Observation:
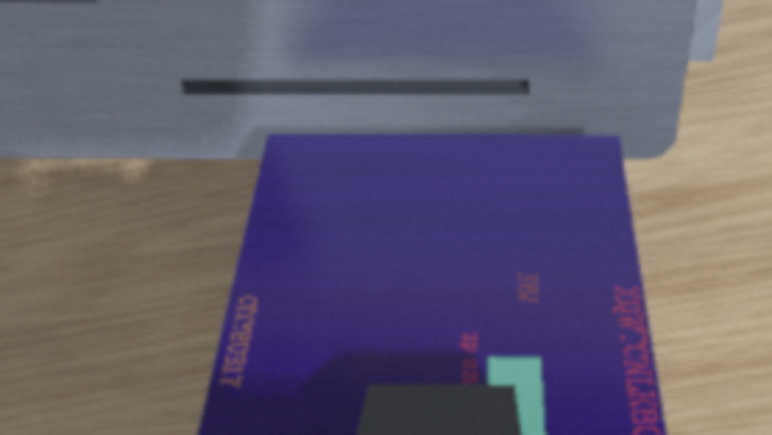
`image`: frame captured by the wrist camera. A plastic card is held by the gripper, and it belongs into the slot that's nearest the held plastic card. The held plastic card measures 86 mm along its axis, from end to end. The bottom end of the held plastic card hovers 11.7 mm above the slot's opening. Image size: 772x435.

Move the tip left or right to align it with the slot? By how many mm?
14 mm left

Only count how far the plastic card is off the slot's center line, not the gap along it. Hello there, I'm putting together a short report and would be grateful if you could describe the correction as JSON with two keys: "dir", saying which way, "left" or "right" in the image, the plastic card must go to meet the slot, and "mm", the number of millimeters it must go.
{"dir": "left", "mm": 14}

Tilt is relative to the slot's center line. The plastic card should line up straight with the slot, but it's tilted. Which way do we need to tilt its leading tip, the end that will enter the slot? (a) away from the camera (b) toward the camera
a

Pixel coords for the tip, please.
[443, 136]

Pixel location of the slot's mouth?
[355, 87]

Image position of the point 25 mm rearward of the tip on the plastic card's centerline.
[439, 236]

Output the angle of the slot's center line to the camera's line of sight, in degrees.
28

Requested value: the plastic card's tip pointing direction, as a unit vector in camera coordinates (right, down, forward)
[0.01, -0.73, 0.68]

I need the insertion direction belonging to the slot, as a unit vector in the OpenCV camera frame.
[0.00, -0.70, 0.71]

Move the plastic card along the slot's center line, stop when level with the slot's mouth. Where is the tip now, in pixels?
[444, 98]

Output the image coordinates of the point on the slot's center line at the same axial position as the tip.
[349, 124]

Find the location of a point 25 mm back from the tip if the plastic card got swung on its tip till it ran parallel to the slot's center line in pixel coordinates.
[440, 230]
